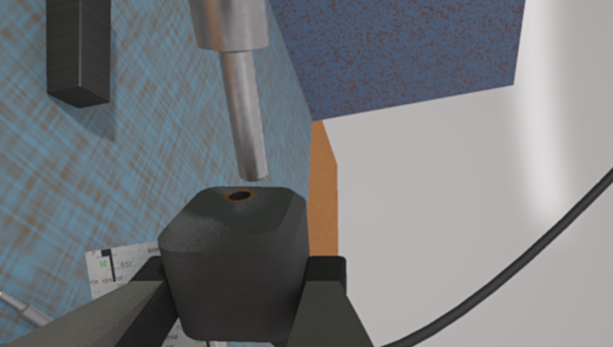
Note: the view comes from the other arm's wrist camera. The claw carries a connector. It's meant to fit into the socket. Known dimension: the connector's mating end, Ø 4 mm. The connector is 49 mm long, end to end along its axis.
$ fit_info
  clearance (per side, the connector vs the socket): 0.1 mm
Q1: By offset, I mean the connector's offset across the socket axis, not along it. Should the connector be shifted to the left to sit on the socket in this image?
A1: Yes
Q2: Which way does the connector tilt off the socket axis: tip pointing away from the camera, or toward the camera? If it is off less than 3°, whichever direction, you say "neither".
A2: away
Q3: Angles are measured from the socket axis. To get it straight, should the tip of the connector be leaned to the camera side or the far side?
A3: Lean it 5° to the camera side.
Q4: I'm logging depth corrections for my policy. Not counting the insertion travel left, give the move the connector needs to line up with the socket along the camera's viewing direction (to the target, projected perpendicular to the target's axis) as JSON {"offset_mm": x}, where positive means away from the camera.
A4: {"offset_mm": 18.7}
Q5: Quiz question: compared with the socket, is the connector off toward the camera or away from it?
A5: Toward it
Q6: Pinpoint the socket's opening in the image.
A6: [239, 195]
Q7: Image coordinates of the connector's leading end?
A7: [253, 177]
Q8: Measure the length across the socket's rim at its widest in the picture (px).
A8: 23 px
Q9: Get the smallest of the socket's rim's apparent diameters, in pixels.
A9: 9 px
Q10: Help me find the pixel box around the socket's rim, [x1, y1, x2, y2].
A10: [228, 191, 250, 200]
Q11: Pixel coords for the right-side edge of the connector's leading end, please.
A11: [263, 176]
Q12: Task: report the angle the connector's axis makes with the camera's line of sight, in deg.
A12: 63°
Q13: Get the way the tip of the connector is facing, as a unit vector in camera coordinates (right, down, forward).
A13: [-0.02, 0.85, 0.53]
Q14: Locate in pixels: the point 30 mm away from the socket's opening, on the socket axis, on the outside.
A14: [212, 28]
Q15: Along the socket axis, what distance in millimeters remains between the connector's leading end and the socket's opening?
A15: 11.2 mm
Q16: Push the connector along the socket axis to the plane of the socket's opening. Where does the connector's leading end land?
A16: [263, 242]
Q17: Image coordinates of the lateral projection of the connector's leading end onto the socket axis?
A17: [230, 140]
